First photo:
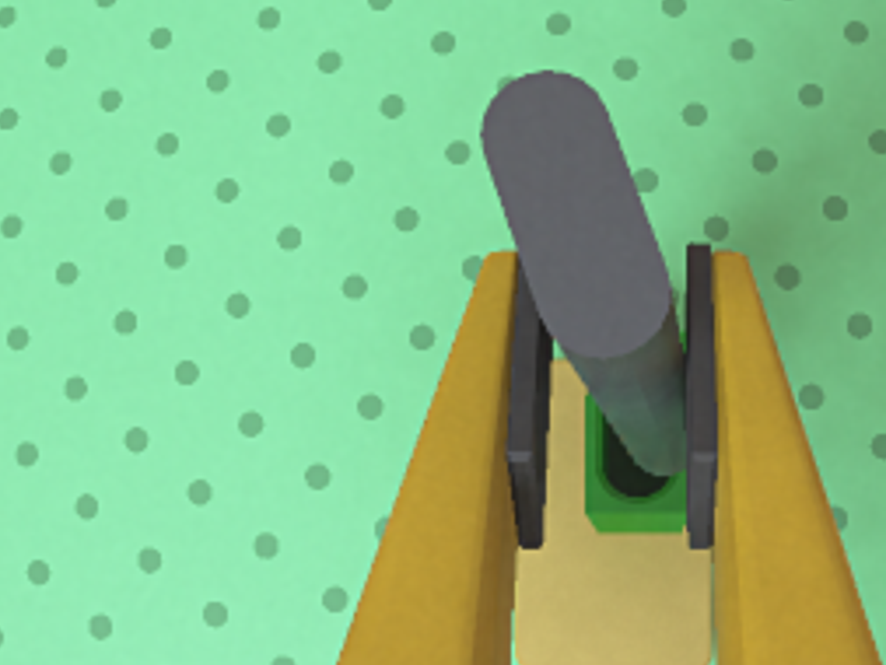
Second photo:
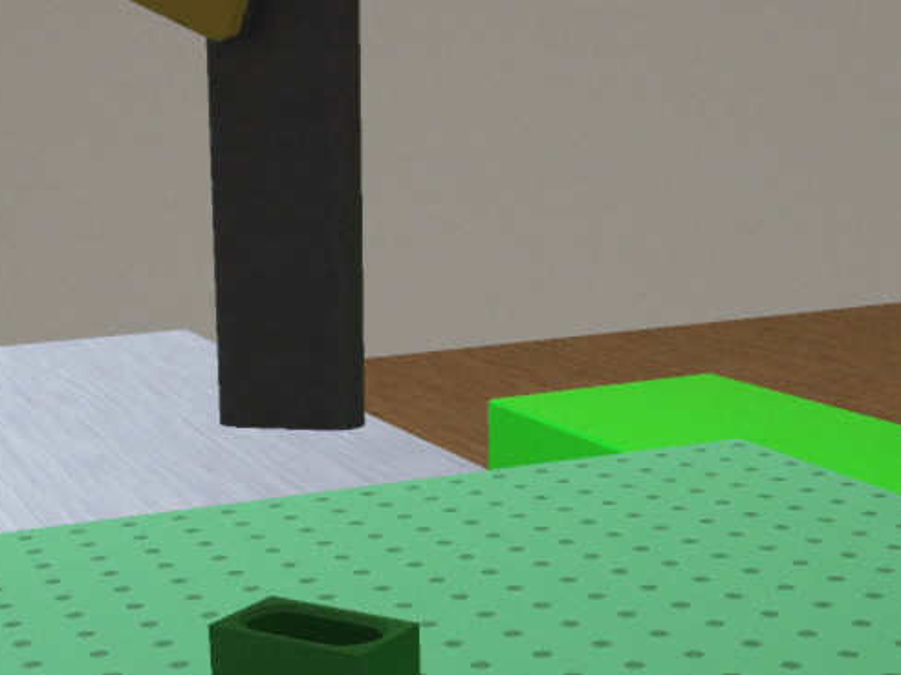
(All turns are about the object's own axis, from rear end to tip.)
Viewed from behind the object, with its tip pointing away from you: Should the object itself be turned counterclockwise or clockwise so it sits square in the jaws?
Clockwise
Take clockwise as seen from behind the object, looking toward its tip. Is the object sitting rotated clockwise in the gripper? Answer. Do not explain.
No
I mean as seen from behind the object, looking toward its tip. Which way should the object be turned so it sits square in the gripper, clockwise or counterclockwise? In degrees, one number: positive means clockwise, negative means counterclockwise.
20
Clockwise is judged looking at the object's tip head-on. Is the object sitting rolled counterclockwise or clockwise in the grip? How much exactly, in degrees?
20 deg clockwise
